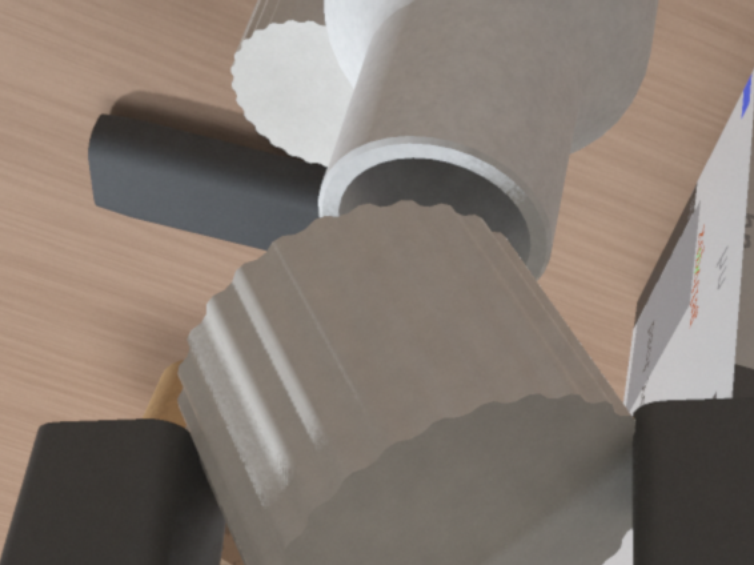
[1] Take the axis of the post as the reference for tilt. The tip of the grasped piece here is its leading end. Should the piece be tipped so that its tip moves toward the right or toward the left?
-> Its tip should move toward the right.
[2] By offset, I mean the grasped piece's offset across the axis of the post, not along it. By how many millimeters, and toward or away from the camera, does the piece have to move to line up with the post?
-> 5.8 mm away from the camera.
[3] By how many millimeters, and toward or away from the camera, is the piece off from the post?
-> 5.8 mm toward the camera.
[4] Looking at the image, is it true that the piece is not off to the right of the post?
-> Yes
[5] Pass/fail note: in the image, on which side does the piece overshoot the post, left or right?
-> Left
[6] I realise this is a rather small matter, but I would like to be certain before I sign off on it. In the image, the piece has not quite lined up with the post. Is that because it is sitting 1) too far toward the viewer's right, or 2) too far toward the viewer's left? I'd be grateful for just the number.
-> 2
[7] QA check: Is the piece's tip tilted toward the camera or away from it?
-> The tip is tilted 14° away from the camera.
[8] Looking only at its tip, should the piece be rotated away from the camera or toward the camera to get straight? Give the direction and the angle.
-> Toward the camera, 14°
